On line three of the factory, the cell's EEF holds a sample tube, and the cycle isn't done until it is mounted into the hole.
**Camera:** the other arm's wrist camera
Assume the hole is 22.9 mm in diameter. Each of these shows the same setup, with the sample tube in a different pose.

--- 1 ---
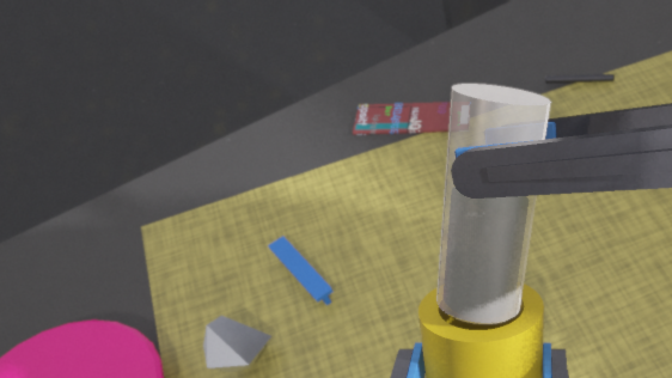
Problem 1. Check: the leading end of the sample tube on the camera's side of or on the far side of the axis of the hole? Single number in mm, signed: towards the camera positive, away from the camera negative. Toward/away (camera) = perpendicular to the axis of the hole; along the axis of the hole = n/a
2.8
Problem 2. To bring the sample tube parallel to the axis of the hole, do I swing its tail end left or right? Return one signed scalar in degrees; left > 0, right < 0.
9
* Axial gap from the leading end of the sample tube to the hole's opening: 2.0 mm

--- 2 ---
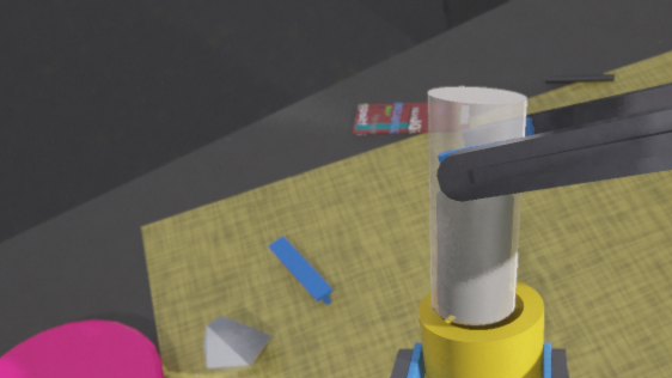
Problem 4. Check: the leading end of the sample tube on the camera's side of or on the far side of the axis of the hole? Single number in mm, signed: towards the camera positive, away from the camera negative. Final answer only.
2.2
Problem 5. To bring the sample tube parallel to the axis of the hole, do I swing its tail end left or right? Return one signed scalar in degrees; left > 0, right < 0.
4
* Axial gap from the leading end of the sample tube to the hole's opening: 1.2 mm

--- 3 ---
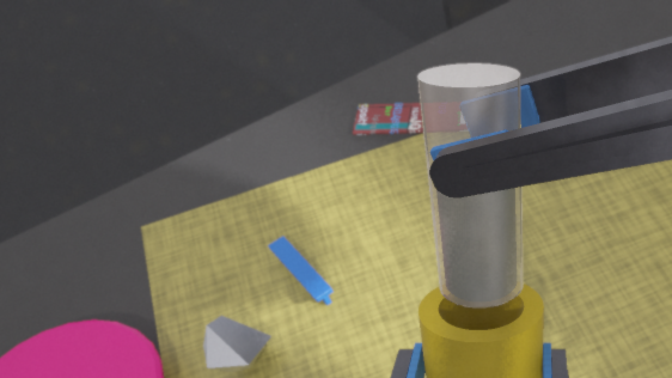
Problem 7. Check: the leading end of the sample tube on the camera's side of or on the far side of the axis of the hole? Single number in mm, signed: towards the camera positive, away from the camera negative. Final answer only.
0.1
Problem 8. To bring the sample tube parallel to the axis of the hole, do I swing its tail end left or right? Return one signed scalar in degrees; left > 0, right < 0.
0
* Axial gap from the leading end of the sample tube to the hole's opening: 5.8 mm

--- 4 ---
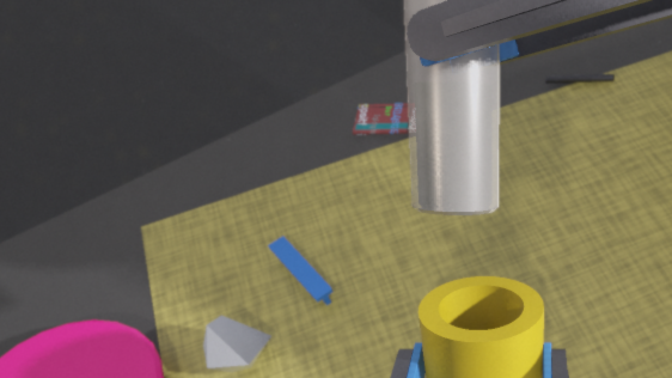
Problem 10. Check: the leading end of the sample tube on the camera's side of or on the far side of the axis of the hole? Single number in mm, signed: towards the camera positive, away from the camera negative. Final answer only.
-8.4
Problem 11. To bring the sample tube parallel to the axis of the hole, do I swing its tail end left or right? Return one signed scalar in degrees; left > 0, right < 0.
3
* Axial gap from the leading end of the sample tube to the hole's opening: 24.2 mm

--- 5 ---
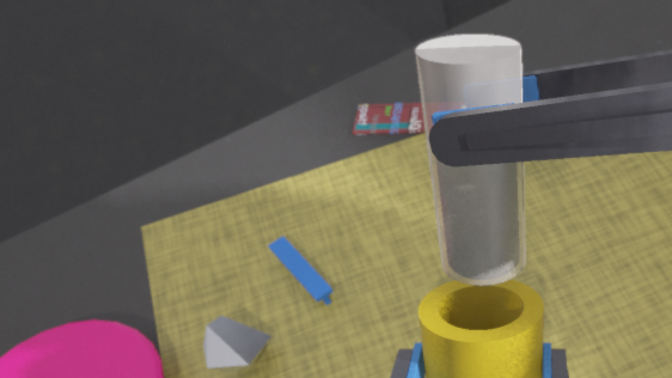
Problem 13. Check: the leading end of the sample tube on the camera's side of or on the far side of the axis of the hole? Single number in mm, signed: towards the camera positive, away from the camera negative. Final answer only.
-2.3
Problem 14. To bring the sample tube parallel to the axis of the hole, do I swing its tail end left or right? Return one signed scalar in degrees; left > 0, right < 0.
-1
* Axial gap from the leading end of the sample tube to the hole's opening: 11.4 mm

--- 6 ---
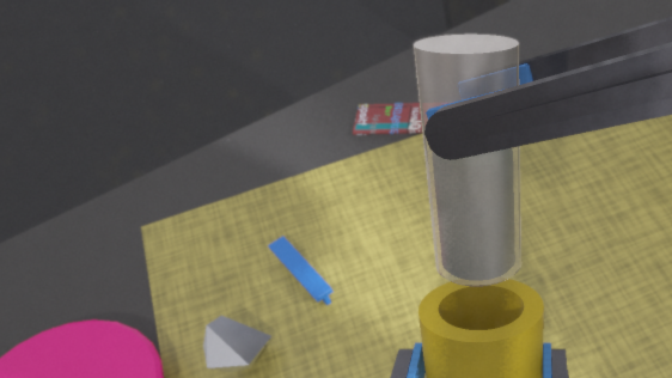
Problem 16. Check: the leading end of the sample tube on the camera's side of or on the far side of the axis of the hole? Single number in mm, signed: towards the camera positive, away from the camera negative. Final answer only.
0.0
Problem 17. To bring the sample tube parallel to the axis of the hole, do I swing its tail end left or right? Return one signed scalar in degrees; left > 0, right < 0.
0
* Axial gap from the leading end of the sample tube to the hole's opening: 11.8 mm

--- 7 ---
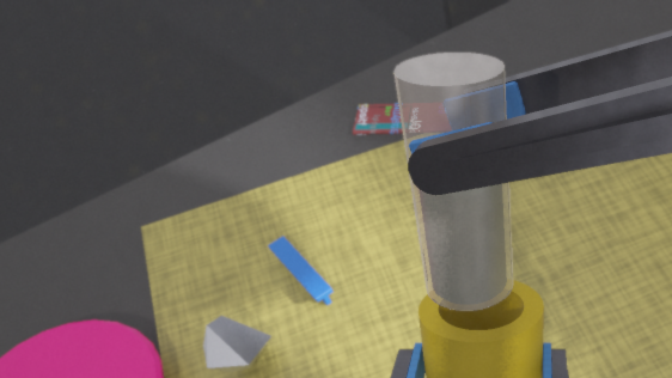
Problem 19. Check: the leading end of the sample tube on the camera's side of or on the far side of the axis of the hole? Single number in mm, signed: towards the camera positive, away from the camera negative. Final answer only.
5.7
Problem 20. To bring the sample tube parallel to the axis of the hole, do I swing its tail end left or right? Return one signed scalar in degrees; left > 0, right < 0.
-1
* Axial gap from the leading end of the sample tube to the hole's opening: 9.3 mm

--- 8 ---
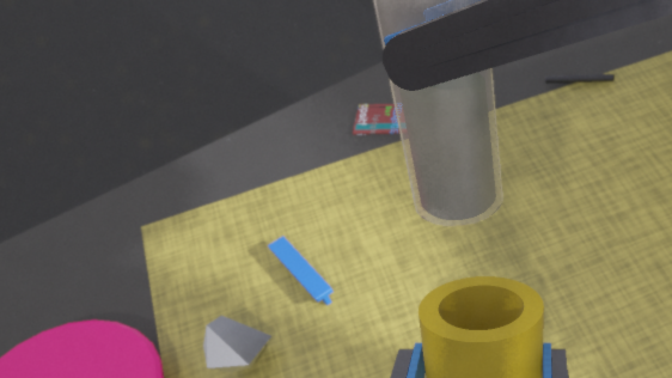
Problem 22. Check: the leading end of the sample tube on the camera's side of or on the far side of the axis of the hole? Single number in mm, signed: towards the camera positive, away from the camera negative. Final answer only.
-4.7
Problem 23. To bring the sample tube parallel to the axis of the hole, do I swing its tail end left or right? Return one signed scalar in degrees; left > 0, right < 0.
-3
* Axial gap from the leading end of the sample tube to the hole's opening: 27.3 mm
